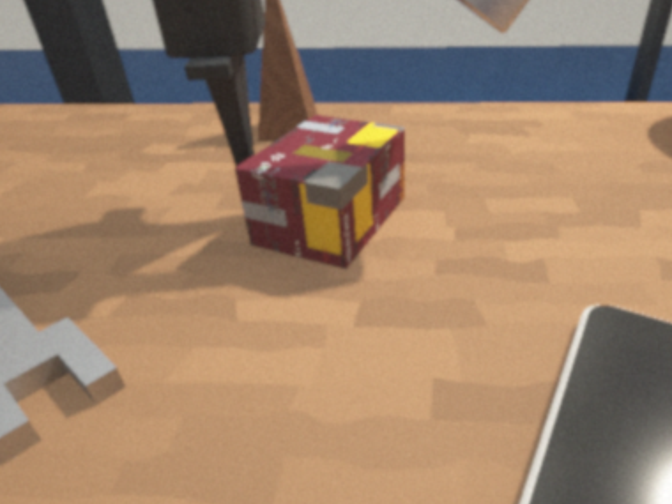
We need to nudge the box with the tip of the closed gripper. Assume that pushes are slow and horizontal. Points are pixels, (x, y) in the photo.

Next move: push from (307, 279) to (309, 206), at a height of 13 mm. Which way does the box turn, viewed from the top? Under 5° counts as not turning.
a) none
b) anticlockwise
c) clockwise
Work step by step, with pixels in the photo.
In the photo, it goes mostly up.
The center of mass is at (329, 184). Projected to the push's height, it's at (331, 199).
The push's line passes left of the center of mass.
Pushing up, left of the center of mass, turns it clockwise.
Answer: c
